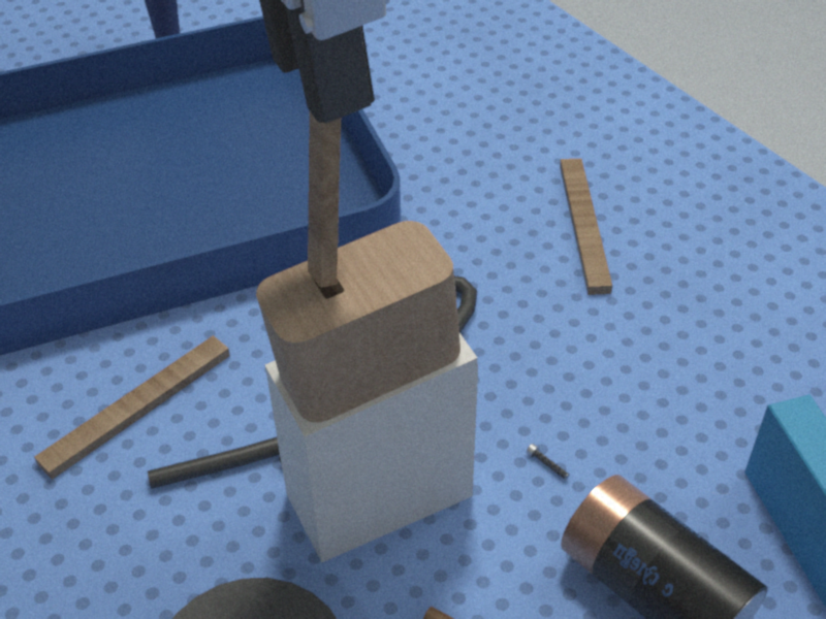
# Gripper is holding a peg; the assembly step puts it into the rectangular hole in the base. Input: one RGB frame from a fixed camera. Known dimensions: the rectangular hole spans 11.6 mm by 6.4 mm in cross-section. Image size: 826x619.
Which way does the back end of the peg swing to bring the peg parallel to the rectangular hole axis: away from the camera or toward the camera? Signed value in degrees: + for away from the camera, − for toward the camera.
-16.5

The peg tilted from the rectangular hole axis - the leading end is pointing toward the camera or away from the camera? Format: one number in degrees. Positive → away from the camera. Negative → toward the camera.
-16.5

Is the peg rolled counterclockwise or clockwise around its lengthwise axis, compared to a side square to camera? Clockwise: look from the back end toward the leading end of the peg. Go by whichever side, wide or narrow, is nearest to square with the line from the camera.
counterclockwise

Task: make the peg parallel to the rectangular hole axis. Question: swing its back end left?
yes

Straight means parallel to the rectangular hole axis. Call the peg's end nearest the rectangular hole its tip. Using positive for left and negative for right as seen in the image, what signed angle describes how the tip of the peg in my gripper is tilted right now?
11.6°

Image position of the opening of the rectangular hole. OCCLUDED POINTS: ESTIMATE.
[327, 283]

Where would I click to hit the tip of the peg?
[322, 277]

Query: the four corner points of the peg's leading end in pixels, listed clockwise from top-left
[307, 270], [323, 267], [337, 284], [320, 287]

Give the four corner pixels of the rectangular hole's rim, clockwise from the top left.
[310, 274], [329, 266], [345, 291], [325, 299]

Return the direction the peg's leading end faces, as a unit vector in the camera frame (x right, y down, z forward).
[-0.06, 0.86, 0.51]

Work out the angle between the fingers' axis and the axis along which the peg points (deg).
20.6 degrees

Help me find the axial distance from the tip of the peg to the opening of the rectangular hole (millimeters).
3.1 mm

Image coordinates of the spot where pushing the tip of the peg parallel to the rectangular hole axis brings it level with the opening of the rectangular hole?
[323, 284]

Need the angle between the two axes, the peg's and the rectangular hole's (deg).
20.0 degrees
